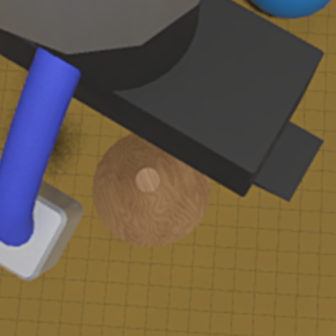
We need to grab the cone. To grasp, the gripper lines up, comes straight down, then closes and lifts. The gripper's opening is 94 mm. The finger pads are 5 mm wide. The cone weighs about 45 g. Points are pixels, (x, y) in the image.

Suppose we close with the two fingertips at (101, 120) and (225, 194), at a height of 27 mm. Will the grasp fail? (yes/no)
yes
